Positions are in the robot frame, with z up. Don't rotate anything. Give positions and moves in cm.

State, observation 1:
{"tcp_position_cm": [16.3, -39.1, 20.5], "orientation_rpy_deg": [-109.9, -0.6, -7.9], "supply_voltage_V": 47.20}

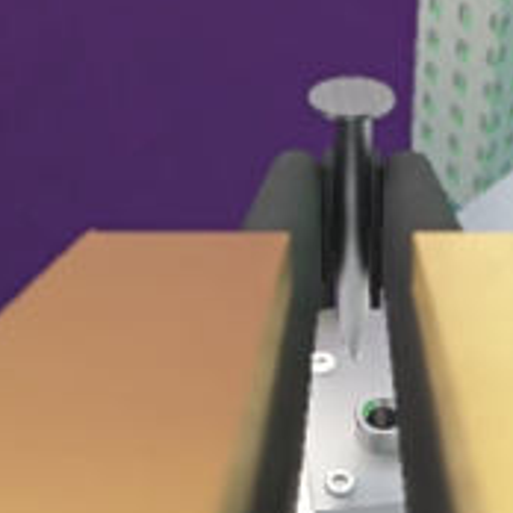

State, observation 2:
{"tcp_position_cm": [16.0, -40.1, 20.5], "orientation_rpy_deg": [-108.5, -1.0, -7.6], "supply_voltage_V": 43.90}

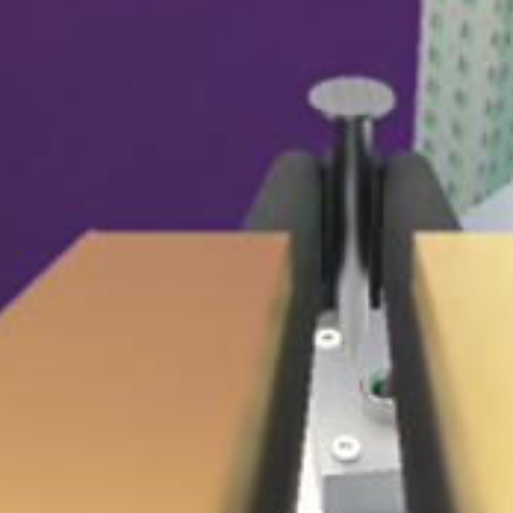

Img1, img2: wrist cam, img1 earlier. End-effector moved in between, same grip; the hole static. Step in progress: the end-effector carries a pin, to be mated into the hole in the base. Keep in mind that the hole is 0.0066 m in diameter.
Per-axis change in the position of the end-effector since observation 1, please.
[-0.3, -1.0, 0.0]
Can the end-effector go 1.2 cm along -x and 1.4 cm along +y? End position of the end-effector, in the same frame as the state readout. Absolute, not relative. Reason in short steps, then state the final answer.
Now at [16.0, -40.1, 20.5]
Move by [-1.2, 1.4, 0.0]
x: 16.0 - 1.2 = 14.8
y: -40.1 + 1.4 = -38.7
z: 20.5 + 0.0 = 20.5
Answer: [14.8, -38.7, 20.5]
